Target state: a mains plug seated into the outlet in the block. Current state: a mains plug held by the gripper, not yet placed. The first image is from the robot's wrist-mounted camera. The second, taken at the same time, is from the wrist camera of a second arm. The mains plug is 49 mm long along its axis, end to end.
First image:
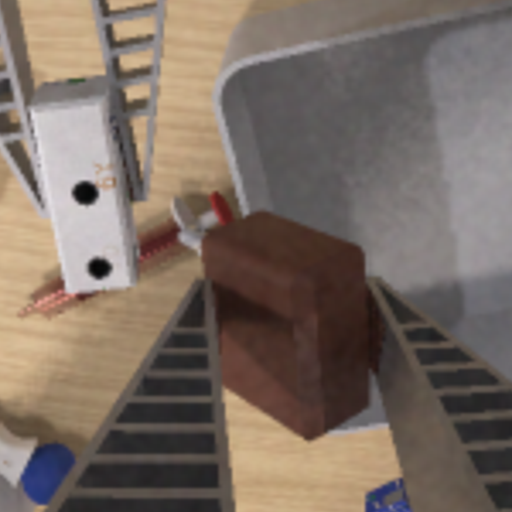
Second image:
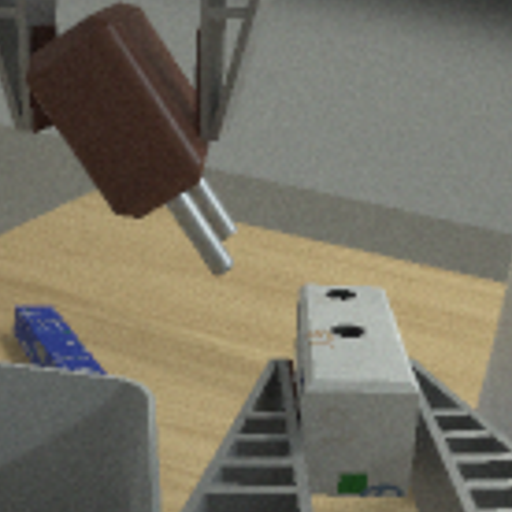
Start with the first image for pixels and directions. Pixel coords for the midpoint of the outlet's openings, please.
[92, 231]
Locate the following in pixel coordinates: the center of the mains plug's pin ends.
[192, 273]
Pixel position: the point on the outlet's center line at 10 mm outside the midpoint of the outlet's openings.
[88, 252]
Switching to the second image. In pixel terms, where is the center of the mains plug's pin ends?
[226, 251]
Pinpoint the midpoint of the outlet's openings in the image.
[344, 311]
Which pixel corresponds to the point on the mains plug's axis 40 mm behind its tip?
[104, 67]
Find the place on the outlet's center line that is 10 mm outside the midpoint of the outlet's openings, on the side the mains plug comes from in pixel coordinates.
[348, 257]
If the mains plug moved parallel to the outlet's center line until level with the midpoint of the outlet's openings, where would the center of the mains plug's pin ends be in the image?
[226, 290]
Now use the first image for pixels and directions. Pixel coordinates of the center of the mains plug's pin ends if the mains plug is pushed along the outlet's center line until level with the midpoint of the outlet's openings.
[191, 257]
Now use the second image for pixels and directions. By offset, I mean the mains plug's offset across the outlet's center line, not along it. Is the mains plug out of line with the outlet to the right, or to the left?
left
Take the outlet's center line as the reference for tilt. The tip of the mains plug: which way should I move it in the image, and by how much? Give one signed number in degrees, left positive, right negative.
33°
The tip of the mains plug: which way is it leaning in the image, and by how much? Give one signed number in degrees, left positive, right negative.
-33°
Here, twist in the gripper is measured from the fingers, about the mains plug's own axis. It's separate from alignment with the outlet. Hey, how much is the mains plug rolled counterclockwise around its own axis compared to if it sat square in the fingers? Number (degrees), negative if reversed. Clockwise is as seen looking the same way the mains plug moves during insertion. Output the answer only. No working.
10
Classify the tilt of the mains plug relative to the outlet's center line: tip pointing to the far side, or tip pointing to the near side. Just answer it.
Far side
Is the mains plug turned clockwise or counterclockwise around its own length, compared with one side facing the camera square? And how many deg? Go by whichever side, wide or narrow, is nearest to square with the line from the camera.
Clockwise, 12 degrees
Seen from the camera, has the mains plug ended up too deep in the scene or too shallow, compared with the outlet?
Too deep
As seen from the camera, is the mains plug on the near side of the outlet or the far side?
far
